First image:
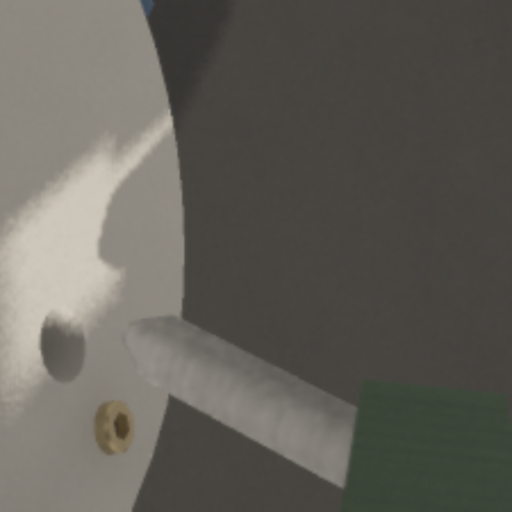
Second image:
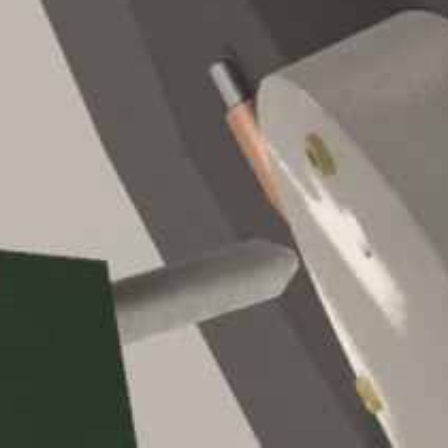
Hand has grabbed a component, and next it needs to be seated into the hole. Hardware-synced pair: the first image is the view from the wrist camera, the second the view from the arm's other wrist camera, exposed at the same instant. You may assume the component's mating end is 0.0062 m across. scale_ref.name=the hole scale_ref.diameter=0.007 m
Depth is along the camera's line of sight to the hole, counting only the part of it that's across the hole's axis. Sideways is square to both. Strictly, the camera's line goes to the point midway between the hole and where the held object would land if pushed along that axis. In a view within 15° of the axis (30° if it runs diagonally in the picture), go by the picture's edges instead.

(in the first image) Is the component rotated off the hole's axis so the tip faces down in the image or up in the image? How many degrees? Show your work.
Tip at (130, 331)
20 mm back along its center line: (302, 422)
If it were straight, that would be at (317, 297)
The difference has a component of 120.4 px down in the image
At about 12.09 px/mm, that's 120.4 / 12.09 = 10.0 mm
Its tail end leans asin(10.0 / 20) = 30° that way, so its tip points up in the image
Final answer: Up, 30°

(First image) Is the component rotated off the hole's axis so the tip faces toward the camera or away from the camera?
Away
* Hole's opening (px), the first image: (63, 344)
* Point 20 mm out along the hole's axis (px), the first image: (242, 312)
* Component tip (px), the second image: (292, 259)
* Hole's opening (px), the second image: (354, 228)
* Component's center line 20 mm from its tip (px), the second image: (144, 305)
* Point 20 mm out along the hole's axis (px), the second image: (193, 306)
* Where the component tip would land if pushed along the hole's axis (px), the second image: (354, 229)
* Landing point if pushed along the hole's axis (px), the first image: (62, 344)
